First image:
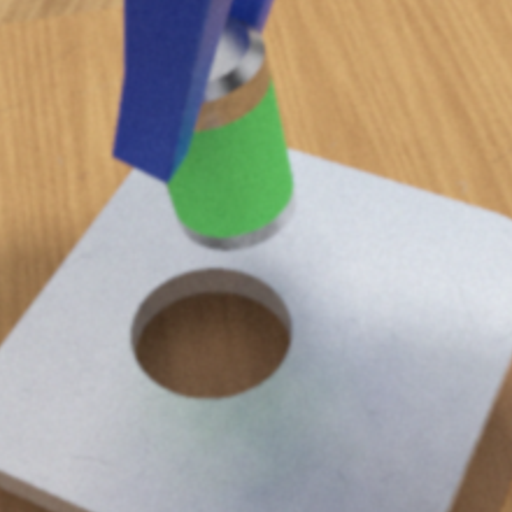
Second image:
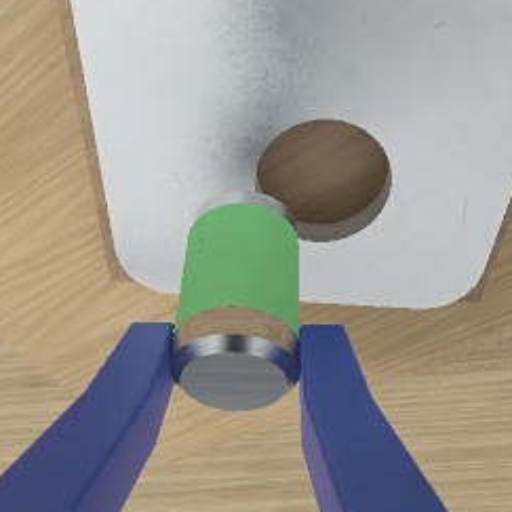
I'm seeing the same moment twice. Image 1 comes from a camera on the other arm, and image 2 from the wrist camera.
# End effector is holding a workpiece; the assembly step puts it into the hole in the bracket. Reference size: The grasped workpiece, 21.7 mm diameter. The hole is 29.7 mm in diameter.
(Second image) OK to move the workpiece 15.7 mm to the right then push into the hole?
Not yet. Tilt the workpiece's rear end 8 deg toward the viewer, pivoting on its leading end. Then make that move, and push it straight in.
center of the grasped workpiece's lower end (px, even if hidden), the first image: (238,213)
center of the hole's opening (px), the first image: (211,330)
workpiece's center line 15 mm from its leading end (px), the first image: (222,152)
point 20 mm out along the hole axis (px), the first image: (204,260)
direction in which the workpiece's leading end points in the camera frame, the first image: [0.20, 0.66, 0.73]
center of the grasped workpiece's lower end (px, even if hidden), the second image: (244,227)
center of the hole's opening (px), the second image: (322,185)
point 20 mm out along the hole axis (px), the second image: (323,239)
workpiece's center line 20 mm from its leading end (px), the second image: (239,303)
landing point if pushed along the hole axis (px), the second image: (249,187)
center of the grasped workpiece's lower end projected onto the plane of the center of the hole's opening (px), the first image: (242,267)
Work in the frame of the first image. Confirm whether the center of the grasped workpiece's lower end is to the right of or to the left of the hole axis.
right
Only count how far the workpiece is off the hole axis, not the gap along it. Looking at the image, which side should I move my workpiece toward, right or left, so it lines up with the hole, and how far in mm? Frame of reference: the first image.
Left, 6.7 mm
